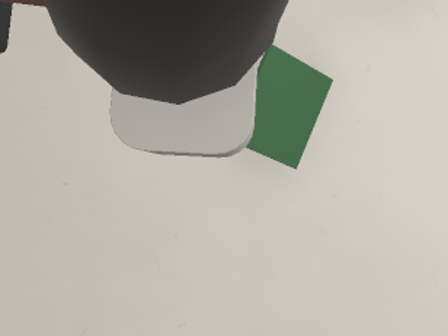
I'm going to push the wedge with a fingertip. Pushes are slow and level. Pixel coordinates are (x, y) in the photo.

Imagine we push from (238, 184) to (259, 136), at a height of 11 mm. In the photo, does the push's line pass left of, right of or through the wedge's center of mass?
Through it

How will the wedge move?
It slides along with almost no turn.
